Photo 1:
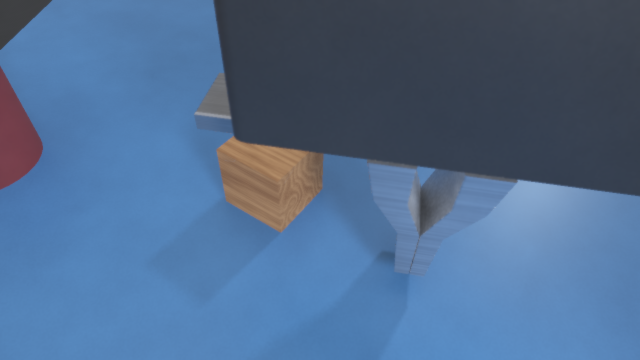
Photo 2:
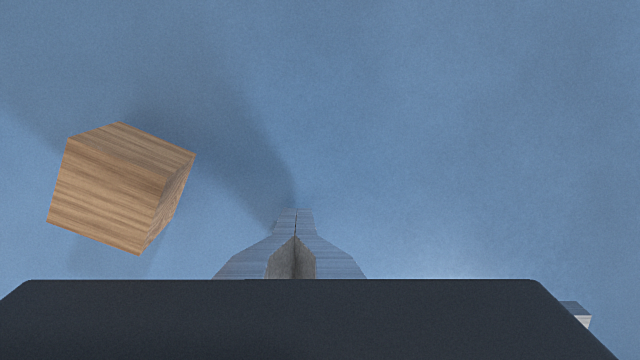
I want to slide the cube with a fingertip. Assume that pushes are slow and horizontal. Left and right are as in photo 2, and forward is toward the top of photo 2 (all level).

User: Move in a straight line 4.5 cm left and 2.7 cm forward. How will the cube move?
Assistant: It slides, and turns counterclockwise by about 25° (seen from above).

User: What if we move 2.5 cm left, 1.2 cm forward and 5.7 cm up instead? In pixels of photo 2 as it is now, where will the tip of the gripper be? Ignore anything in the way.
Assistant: (170, 306)

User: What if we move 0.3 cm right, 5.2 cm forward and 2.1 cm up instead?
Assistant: (301, 101)

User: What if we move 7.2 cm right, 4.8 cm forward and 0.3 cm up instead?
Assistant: (513, 106)

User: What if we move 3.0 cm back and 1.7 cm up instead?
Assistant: (297, 332)

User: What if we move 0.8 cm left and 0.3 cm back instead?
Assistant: (276, 242)
